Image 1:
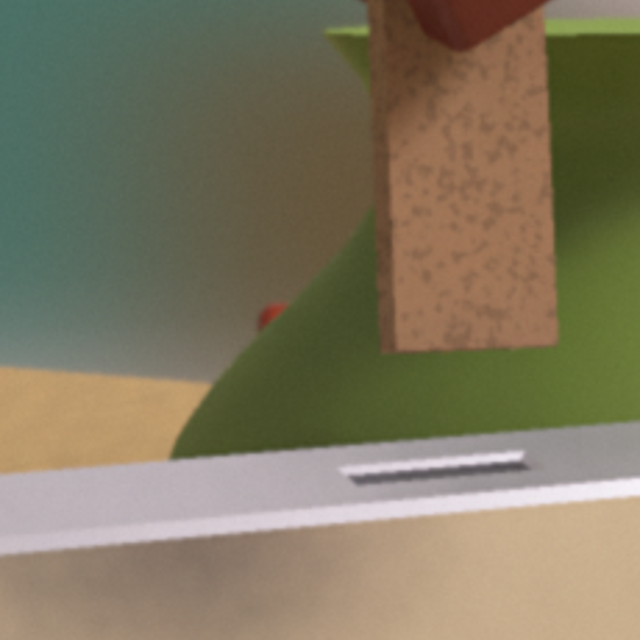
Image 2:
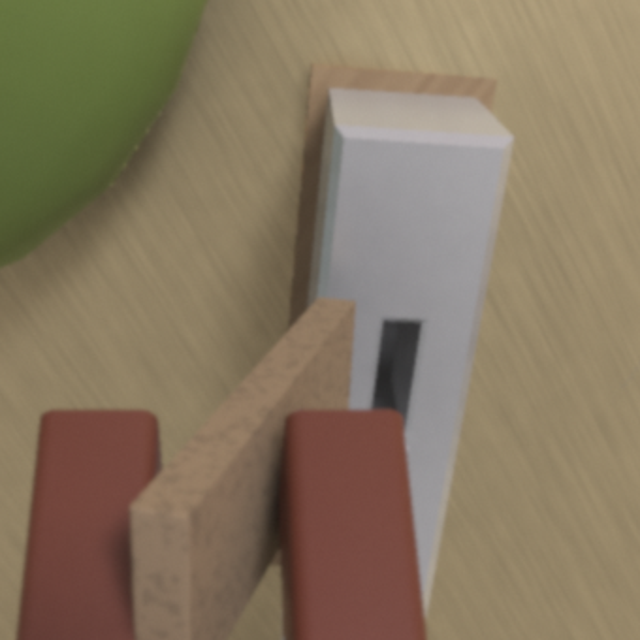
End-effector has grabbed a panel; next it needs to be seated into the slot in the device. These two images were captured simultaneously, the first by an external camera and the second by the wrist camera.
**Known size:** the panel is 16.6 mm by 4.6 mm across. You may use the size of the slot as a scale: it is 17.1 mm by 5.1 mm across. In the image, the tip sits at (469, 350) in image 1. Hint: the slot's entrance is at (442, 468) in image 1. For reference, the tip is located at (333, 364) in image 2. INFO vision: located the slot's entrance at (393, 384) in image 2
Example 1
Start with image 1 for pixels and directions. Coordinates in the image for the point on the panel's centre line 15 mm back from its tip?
(463, 194)

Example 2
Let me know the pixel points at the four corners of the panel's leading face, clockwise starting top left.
(380, 354), (396, 353), (558, 346), (539, 347)

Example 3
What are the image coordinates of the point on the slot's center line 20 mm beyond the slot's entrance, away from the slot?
(445, 257)

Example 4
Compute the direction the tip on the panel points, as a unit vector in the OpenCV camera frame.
[0.05, 0.99, -0.09]

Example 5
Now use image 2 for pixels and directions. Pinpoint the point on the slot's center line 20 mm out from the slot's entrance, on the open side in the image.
(406, 449)

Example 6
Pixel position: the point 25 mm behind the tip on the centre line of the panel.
(281, 438)

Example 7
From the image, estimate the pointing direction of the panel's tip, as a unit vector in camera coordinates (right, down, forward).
[0.31, -0.44, 0.84]

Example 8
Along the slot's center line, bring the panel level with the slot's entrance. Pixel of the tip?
(332, 340)

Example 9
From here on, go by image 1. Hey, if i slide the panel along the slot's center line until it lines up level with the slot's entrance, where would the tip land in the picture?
(468, 439)

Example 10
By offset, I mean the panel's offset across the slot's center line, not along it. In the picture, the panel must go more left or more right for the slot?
More left

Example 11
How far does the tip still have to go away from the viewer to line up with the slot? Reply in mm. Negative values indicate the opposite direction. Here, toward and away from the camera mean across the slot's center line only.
-10

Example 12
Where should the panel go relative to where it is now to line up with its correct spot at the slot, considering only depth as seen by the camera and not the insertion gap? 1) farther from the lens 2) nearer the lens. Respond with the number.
2

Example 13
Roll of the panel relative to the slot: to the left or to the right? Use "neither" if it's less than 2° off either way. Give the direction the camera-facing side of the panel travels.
right

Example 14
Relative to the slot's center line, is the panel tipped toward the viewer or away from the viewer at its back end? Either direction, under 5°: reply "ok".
away

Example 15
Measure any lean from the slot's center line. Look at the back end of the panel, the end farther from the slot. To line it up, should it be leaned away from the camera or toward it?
Toward it
